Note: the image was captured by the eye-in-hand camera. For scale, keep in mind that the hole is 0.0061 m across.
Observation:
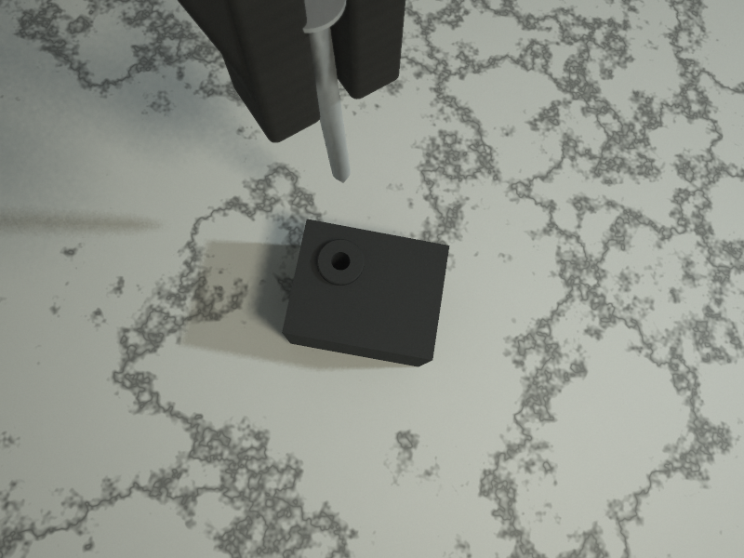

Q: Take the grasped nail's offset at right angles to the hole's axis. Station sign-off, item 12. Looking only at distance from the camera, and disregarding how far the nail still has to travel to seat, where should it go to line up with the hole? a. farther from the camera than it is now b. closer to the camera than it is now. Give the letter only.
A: b
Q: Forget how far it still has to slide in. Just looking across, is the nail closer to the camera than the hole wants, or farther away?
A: farther away
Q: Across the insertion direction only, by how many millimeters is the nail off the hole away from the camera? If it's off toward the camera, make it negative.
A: +19 mm
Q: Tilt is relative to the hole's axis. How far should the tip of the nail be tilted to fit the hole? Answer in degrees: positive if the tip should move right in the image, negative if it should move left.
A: -4°
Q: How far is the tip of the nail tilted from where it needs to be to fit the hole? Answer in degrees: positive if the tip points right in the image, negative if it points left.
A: +4°
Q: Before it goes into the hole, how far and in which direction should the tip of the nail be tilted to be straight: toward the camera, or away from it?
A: 3° toward the camera
